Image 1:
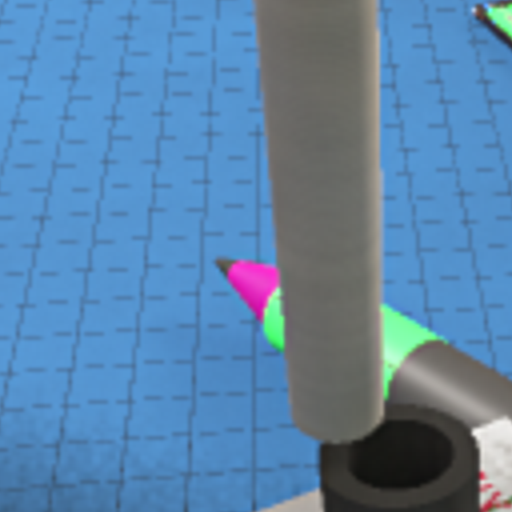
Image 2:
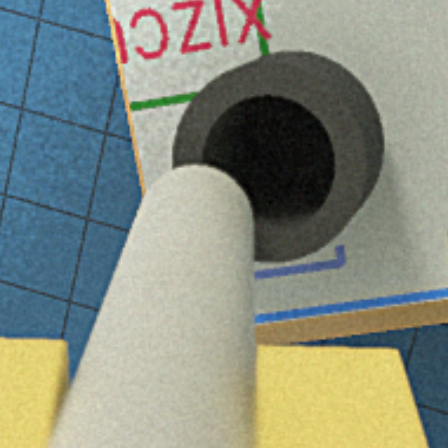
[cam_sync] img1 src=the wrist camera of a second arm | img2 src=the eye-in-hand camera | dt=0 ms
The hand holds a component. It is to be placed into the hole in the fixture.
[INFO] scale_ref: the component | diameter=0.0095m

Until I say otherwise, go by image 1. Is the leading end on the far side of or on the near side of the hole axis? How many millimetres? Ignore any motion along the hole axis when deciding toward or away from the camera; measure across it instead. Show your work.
Leading end at (337, 407), hole at (398, 454)
Gap along the axis ≈ 3.2 mm
Pushed straight in, it lands at (339, 432)
Its miss has a component of 26.5 px to the far side
Scale that way ≈ 6.18 px/mm
Offset = 26.5 / 6.18 = 4.3 mm
Answer: Far side, 4.3 mm

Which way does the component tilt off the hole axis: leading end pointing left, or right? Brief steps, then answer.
Leading end at (337, 407)
30 mm back along its center line: (325, 173)
If it were straight, that would be at (309, 140)
The difference has a component of 13.8 px right
At about 11.66 px/mm, that's 13.8 / 11.66 = 1.2 mm
Its back end leans asin(1.2 / 30) = 2° that way, so its leading end points left
Answer: Left

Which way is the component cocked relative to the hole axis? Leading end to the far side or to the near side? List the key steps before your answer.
Leading end at (337, 407)
30 mm back along its center line: (325, 173)
If it were straight, that would be at (309, 140)
The difference has a component of 28.5 px to the near side
At about 5.59 px/mm, that's 28.5 / 5.59 = 5.1 mm
Its back end leans asin(5.1 / 30) = 10° that way, so its leading end points to the far side
Answer: Far side

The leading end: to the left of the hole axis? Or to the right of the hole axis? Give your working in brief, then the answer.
Leading end at (337, 407), hole at (398, 454)
Gap along the axis ≈ 3.2 mm
Pushed straight in, it lands at (339, 432)
Its miss has a component of 57.0 px left
Scale that way ≈ 9.87 px/mm
Offset = 57.0 / 9.87 = 5.8 mm
Answer: Left
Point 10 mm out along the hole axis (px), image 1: (393, 375)
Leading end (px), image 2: (195, 223)
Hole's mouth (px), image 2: (268, 164)
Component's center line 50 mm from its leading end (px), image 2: (170, 369)
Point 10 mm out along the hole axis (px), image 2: (247, 180)
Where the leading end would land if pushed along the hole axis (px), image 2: (203, 218)
